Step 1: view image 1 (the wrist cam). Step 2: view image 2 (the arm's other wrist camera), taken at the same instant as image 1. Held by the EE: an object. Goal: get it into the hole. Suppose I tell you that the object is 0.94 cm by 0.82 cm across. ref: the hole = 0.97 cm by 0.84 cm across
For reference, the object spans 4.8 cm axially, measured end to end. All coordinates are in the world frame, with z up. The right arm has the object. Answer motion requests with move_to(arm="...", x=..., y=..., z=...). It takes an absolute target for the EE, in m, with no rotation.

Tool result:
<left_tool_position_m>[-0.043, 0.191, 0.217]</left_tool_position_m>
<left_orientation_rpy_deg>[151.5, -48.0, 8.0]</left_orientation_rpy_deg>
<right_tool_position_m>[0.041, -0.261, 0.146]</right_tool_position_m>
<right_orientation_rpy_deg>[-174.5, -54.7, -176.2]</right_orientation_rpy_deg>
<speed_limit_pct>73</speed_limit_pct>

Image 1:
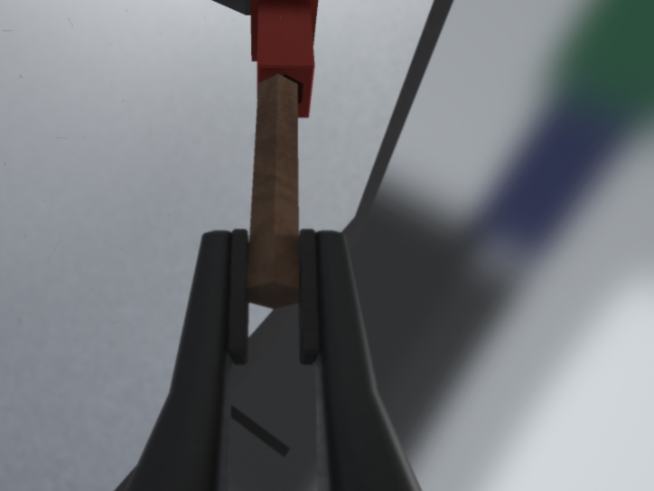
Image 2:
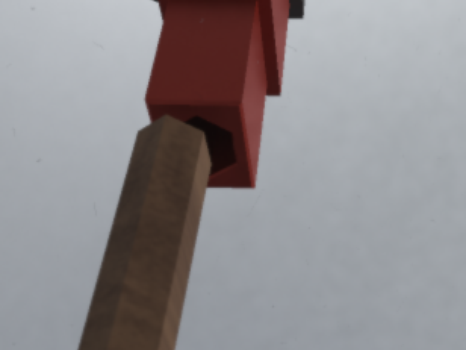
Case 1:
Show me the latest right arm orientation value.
[-174.5, -54.7, -176.2]
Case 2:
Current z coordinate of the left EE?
0.217
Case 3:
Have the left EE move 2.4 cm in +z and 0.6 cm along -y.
move_to(arm="left", x=-0.043, y=0.185, z=0.241)
